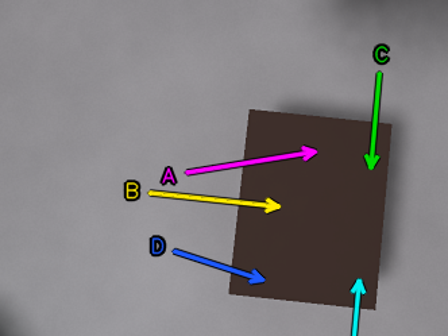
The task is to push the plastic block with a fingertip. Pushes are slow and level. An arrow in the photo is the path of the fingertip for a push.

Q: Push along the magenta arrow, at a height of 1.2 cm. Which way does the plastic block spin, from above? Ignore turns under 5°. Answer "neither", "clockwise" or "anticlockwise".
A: clockwise
